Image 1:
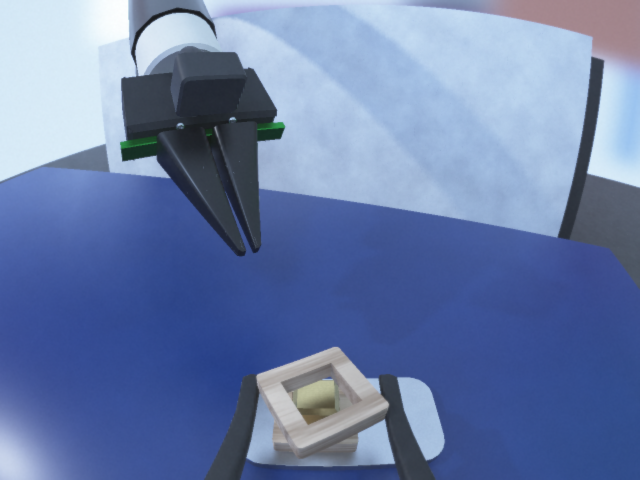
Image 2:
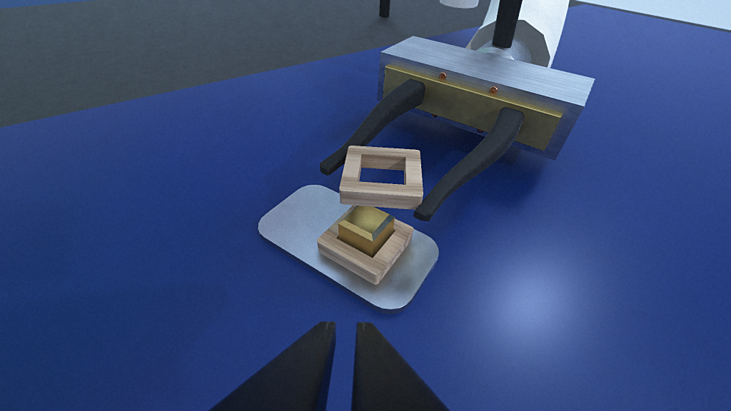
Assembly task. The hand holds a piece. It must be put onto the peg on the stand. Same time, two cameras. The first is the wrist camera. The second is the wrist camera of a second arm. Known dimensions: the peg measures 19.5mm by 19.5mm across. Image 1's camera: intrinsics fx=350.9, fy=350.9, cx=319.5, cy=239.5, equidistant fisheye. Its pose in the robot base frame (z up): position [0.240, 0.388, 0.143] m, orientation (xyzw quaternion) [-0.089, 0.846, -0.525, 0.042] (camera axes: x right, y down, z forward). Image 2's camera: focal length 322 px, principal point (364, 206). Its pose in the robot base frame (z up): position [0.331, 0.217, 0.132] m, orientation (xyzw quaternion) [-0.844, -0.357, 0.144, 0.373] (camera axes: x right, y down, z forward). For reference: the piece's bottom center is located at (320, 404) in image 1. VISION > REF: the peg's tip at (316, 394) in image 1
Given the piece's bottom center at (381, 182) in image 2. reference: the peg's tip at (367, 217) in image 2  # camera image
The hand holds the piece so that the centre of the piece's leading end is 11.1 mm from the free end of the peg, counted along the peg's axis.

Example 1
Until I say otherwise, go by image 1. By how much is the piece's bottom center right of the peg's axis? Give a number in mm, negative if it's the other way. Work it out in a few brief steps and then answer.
Bottom at (320, 404), peg at (316, 394)
Gap along the axis ≈ 11.1 mm
Pushed straight on, it lands at (319, 421)
Its miss has a component of 4.1 px right
Scale that way ≈ 2.48 px/mm
Offset = 4.1 / 2.48 = 1.7 mm
So: 1.7
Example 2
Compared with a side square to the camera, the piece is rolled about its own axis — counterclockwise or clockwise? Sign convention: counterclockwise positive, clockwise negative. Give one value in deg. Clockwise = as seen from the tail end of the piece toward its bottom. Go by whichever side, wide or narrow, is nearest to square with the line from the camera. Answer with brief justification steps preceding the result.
Across its bottom, its midline runs from (275, 422) to (360, 387)
Square to the camera, that would run from (271, 402) to (368, 405)
So it's rolled about 31° counterclockwise
So: 31
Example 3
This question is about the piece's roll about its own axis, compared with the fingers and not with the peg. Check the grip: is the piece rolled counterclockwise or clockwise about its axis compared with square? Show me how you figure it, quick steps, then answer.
Across its bottom, its midline runs from (275, 422) to (360, 387)
Square in the fingers, that would run from (271, 403) to (368, 404)
So it's rolled about 29° counterclockwise
So: Counterclockwise
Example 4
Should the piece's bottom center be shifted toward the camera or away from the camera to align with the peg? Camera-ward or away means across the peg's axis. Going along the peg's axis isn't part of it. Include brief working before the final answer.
Image 1: bottom at (320, 404), peg at (316, 394)
Image 2: bottom at (381, 182), peg at (367, 217)
Let g be the gap along the axis, d the offset away from image 1's camera, and s the offset to the right in image 1
s ≈ 1.7 mm
In image 1 it looks -4.1 mm out along the axis: 0.62 g + 0.78 d - 0.01 s = -4.1
In image 2 it looks 16.8 mm out along the axis: 0.71 g - 0.59 d + 0.39 s = 16.8
Solving: g = 11.1 mm, d = -14.0 mm
So: Away
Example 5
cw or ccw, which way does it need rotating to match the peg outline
cw
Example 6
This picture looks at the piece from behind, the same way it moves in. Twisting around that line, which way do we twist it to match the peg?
Clockwise.
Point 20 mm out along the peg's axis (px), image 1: (316, 361)
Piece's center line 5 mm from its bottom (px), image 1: (320, 396)
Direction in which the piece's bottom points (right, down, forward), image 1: [-0.02, 0.89, 0.45]
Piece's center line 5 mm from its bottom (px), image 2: (382, 173)
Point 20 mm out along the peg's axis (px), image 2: (368, 183)
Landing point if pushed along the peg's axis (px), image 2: (380, 199)
